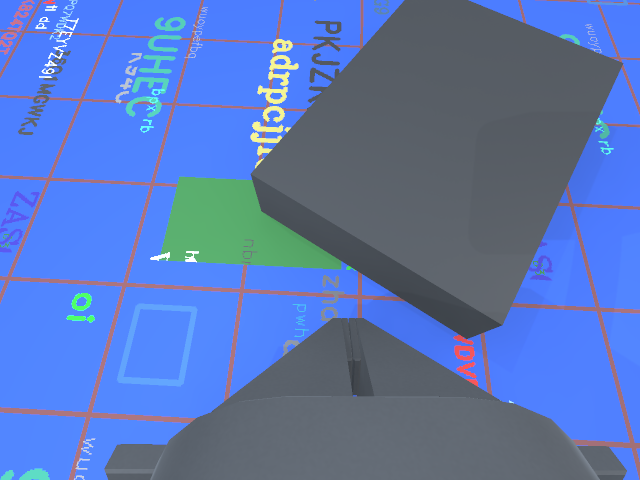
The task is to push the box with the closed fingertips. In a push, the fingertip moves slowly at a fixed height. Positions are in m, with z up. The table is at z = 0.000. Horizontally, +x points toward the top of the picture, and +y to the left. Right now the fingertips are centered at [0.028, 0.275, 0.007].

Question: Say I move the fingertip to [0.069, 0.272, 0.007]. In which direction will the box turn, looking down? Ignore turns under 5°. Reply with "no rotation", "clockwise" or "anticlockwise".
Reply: clockwise

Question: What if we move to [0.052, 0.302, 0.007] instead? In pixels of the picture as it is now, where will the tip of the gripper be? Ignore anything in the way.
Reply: [265, 265]

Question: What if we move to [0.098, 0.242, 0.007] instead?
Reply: [422, 158]
